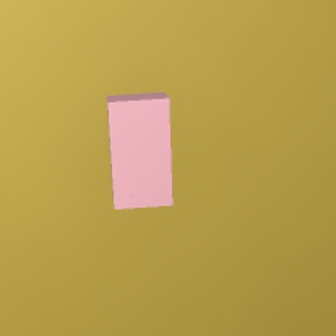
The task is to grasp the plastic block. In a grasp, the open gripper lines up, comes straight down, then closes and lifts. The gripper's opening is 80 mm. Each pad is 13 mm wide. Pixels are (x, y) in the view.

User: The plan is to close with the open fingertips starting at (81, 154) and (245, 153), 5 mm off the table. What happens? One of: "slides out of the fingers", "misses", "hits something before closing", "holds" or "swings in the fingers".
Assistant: holds
